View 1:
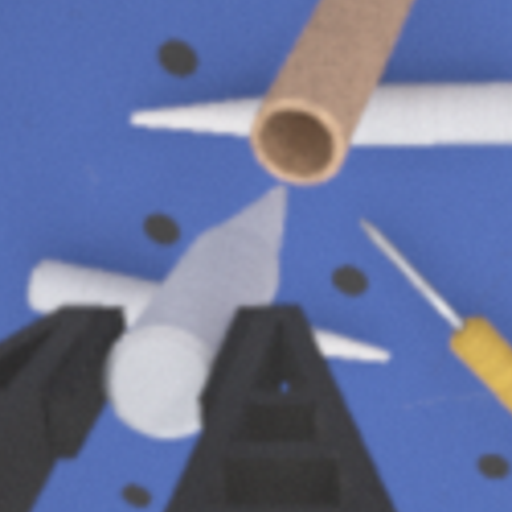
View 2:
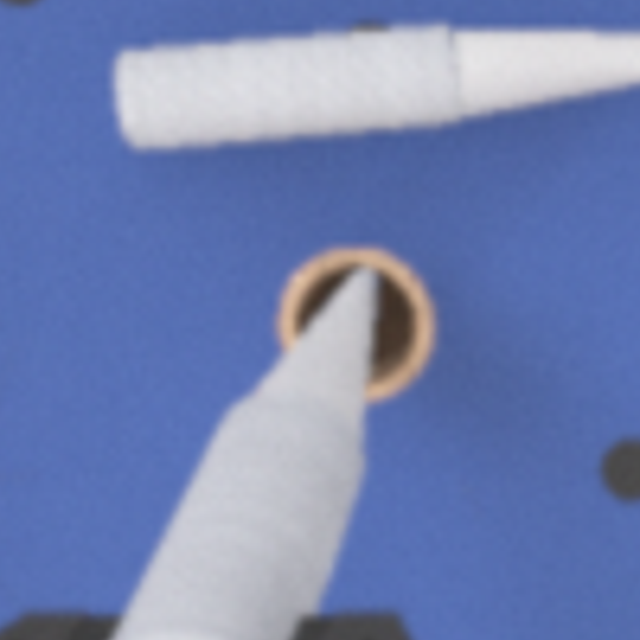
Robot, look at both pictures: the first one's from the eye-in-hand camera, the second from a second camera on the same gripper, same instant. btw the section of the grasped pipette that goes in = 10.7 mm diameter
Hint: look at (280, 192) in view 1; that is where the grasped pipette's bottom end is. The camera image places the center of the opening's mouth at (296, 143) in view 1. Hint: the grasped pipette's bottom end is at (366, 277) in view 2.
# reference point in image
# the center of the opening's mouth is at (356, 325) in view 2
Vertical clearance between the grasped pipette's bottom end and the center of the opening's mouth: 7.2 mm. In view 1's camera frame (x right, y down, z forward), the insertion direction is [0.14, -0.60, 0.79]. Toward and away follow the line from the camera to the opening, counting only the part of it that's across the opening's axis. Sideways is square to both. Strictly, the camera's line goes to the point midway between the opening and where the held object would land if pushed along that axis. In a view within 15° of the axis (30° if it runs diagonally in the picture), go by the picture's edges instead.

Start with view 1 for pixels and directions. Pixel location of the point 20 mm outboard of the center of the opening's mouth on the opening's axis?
(262, 210)
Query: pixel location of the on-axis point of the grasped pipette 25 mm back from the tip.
(255, 233)
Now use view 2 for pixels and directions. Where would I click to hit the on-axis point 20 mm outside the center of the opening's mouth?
(352, 332)
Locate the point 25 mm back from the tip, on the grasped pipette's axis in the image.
(325, 372)
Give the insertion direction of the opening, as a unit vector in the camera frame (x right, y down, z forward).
[-0.14, -0.17, 0.98]
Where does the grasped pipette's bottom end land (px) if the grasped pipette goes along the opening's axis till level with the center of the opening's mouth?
(367, 276)
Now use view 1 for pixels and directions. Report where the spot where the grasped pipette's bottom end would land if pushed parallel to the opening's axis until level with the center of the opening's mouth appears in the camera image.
(292, 169)
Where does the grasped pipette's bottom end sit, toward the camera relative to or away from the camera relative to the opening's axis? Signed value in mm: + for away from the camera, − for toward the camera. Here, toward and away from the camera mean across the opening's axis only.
4.9
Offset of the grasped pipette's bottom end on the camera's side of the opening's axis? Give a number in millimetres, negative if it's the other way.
-4.9
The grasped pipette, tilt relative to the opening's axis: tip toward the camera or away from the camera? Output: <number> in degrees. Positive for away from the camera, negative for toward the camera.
21
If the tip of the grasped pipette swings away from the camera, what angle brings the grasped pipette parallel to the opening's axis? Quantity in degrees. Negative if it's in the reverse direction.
-21
